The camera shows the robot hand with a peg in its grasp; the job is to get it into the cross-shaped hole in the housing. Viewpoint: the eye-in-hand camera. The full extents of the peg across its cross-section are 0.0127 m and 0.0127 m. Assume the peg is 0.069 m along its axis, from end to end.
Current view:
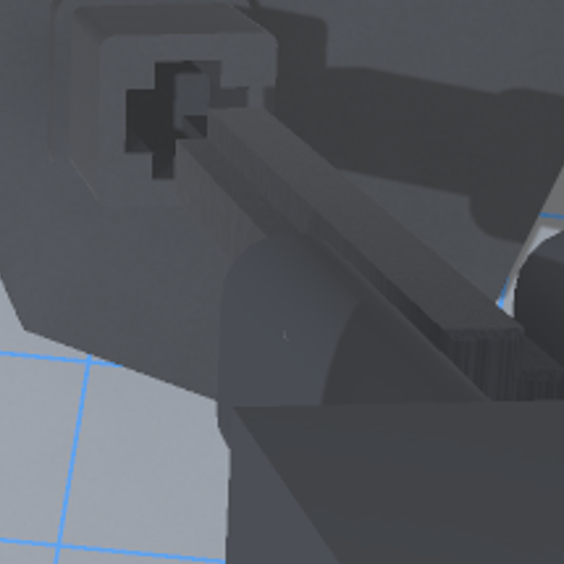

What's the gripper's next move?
It's lined up and straight, so guide it straight in.
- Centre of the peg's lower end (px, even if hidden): [231, 163]
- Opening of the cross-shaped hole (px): [186, 120]
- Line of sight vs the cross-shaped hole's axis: 19.9°

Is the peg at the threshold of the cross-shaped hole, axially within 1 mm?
No
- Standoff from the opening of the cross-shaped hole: 19.8 mm
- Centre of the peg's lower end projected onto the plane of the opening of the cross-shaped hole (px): [187, 118]
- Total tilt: 0.0°
